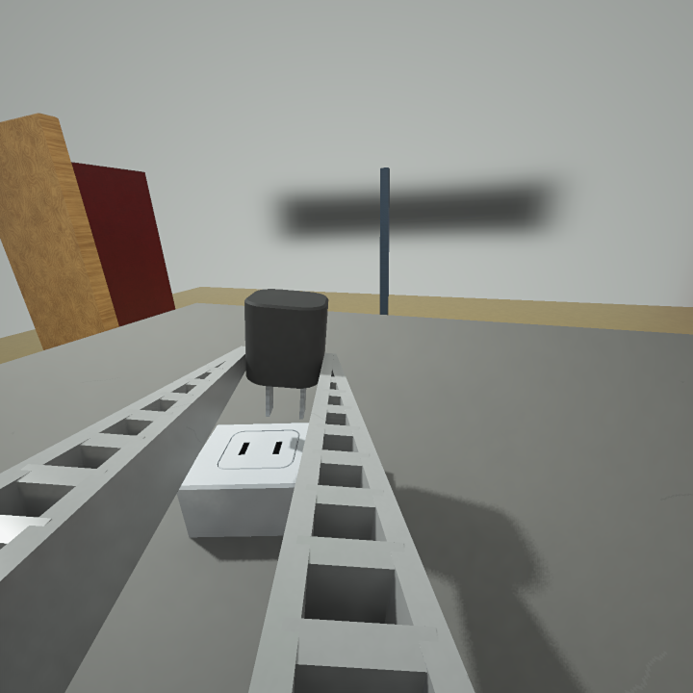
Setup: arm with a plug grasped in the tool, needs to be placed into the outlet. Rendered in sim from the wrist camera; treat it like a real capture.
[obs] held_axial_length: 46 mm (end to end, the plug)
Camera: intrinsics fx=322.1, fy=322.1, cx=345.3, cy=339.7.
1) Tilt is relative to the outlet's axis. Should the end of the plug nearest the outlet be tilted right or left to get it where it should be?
right
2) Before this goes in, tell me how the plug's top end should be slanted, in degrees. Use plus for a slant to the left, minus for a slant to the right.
+7°
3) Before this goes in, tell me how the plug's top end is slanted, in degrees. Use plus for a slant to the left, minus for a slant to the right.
-7°
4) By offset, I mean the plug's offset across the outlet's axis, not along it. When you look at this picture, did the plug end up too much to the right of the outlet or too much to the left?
right
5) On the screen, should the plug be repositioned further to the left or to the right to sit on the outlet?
It should be repositioned further to the left.
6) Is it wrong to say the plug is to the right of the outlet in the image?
No
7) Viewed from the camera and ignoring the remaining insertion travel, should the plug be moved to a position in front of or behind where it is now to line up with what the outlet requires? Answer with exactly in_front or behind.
in_front
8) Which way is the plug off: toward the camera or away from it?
Away from the camera, 4 mm.
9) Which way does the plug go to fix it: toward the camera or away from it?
Toward the camera, 4 mm.
